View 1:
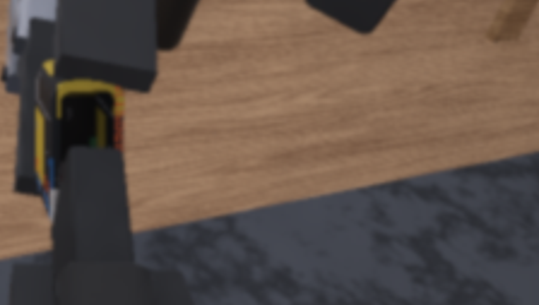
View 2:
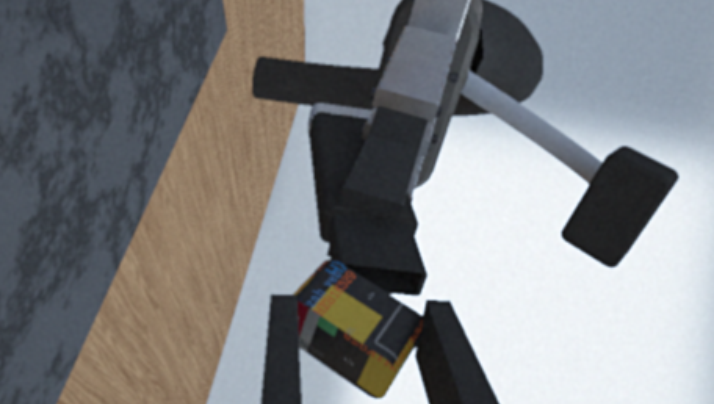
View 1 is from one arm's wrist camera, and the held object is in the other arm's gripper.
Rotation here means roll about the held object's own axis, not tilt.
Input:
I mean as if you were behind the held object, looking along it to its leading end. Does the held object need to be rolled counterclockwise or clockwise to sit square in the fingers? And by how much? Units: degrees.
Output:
9.9° counterclockwise

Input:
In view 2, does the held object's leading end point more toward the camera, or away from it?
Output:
away

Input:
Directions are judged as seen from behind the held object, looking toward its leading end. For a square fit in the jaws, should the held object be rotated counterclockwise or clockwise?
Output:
counterclockwise

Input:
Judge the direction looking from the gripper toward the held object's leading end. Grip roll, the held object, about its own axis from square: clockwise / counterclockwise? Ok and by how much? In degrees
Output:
9.9° clockwise

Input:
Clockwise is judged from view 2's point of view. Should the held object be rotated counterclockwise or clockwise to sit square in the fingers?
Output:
counterclockwise

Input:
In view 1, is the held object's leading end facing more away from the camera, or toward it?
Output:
toward
